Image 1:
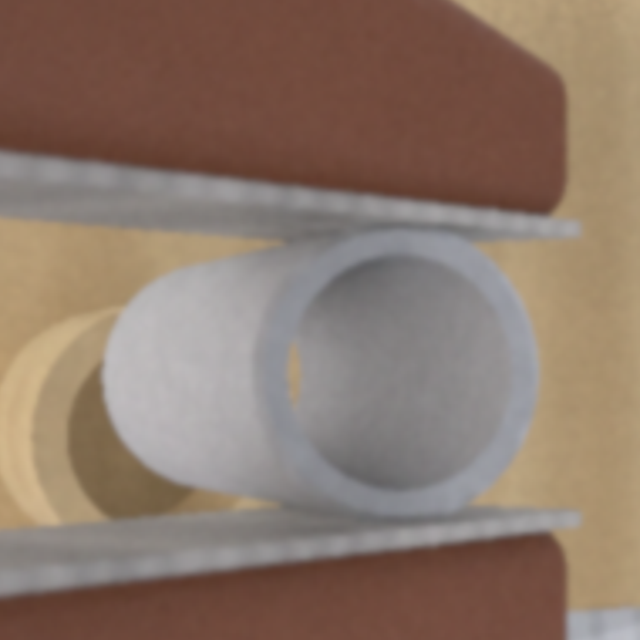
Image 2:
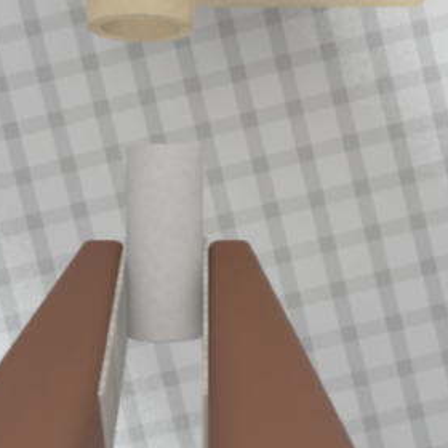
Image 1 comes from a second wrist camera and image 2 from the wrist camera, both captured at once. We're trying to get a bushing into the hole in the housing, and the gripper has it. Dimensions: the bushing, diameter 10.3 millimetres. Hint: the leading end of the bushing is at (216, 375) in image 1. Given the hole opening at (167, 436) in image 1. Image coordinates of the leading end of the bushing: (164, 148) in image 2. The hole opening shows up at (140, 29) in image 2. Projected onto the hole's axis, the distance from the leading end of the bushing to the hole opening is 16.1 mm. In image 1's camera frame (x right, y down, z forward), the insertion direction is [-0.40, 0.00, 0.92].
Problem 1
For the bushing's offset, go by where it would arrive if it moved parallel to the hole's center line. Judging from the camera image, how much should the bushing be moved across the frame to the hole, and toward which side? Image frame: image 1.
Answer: 1 mm toward the right

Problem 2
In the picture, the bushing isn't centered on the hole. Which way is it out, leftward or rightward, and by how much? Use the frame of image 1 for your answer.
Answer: Leftward, 1 mm

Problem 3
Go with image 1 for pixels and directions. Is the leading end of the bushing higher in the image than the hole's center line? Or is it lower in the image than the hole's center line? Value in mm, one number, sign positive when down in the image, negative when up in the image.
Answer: -3

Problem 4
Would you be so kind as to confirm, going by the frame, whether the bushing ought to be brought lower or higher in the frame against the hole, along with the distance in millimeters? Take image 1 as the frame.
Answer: Lower, 3 mm
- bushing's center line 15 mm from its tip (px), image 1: (313, 374)
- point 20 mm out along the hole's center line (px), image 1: (269, 449)
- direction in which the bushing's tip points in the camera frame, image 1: [-0.40, 0.01, 0.91]
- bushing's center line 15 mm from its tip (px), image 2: (165, 260)
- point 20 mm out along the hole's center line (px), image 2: (141, 178)
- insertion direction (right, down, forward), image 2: [0.00, -1.00, -0.04]
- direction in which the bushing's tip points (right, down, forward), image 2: [-0.01, -1.00, -0.04]
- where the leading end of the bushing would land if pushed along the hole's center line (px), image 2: (164, 26)
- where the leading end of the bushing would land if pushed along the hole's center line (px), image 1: (141, 375)

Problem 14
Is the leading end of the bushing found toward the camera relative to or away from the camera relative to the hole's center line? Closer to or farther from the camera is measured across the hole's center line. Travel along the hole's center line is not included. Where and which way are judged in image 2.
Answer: toward

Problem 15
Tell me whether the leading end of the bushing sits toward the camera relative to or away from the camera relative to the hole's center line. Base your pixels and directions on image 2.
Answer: toward
